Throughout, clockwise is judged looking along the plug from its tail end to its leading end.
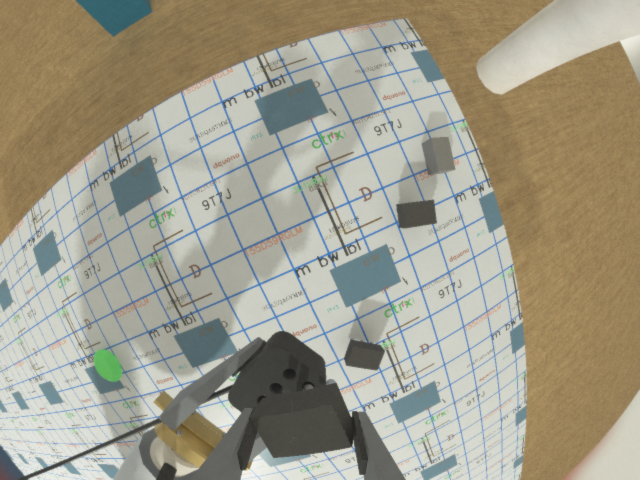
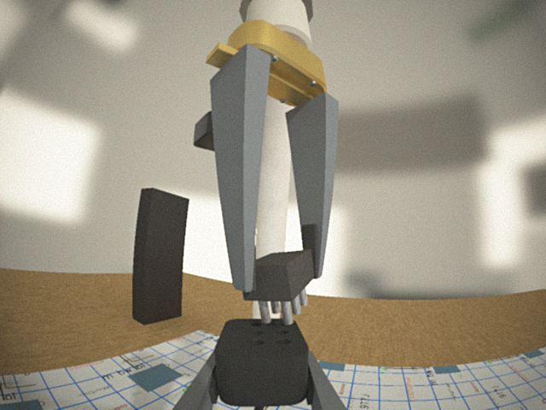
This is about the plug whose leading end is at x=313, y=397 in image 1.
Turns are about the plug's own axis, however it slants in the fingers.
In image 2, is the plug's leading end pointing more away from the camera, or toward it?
Away
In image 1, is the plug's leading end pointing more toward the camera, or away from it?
Away
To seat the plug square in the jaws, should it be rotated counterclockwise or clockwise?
Clockwise
